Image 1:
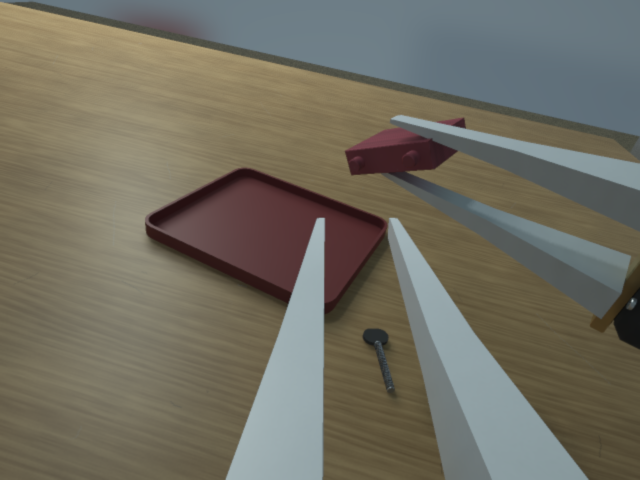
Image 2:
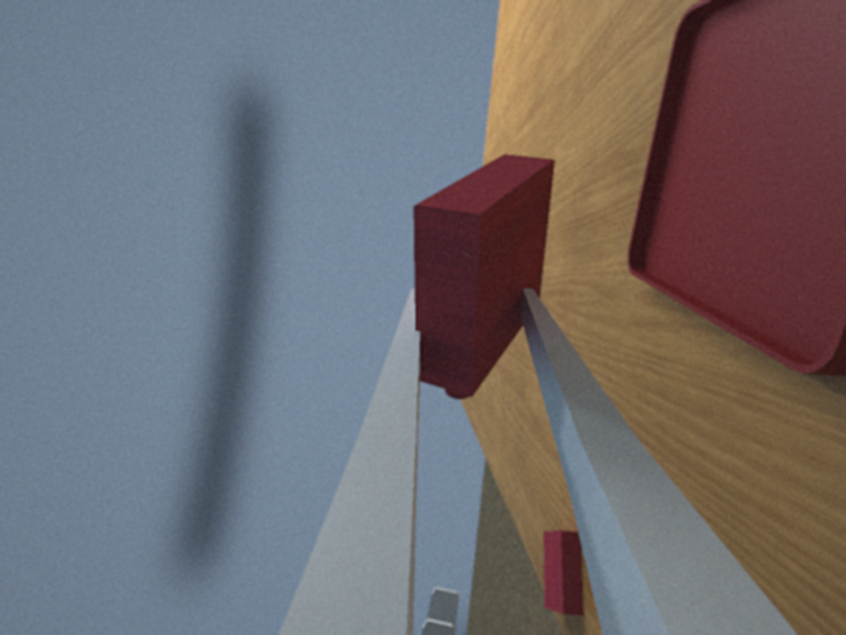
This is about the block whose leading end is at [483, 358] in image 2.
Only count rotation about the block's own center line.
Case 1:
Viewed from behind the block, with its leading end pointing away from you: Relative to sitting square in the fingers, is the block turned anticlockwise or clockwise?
clockwise

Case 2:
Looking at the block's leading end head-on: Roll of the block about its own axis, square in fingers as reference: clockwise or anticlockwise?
anticlockwise

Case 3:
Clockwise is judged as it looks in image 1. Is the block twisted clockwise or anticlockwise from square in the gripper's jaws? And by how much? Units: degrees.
27.0° anticlockwise

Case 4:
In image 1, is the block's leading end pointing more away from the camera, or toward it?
toward
